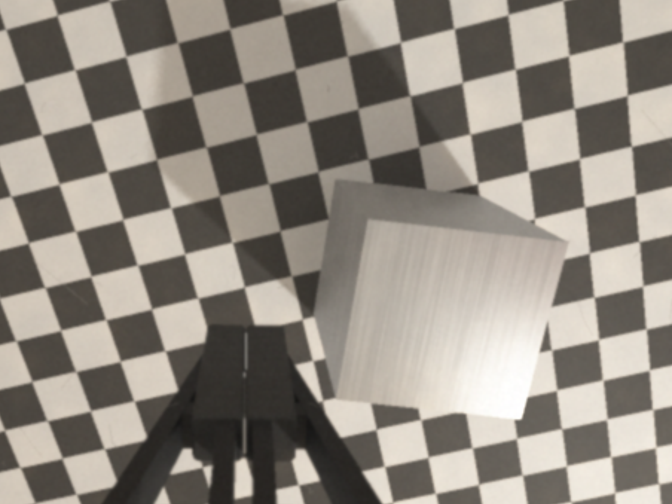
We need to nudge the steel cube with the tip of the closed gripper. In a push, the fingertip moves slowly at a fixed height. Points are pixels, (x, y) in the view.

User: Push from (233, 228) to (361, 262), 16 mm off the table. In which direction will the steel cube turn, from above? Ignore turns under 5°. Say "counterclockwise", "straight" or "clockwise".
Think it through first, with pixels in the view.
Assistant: In the view, it goes mostly right.
The center of mass is at (417, 285). Projected to the push's height, it's at (408, 273).
The push's line passes through the center of mass.
Pushing right, through the center of mass, slides it with almost no turn.
Answer: straight
